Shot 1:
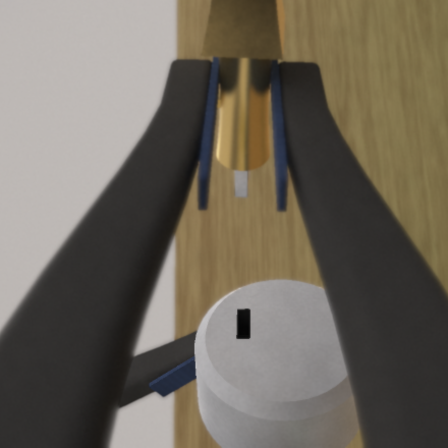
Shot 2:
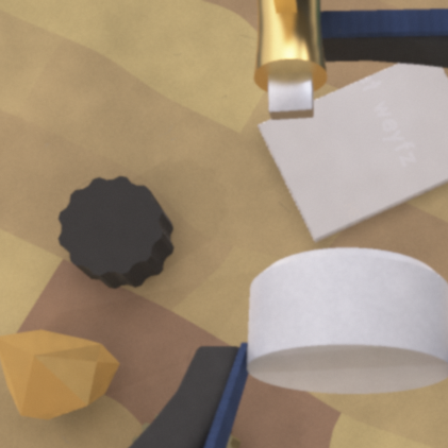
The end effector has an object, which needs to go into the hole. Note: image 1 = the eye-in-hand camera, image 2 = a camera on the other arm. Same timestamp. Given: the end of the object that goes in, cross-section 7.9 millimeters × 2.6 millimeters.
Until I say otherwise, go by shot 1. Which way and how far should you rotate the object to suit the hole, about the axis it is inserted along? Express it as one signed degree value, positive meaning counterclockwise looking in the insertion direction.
+3°

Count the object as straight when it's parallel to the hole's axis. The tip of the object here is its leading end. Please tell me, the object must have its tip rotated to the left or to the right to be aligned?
To the right.

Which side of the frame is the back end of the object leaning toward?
Right

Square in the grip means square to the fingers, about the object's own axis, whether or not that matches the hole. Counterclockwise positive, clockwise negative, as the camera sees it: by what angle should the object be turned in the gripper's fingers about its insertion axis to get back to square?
3°

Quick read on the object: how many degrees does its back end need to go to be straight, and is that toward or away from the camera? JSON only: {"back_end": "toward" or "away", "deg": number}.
{"back_end": "toward", "deg": 3}

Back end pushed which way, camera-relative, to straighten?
Toward the camera.

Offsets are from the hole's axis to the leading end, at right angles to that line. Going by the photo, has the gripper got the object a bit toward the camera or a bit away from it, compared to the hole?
A bit away from the camera, 7.9 mm.

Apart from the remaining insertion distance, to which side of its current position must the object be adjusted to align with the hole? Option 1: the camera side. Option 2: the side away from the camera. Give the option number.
1
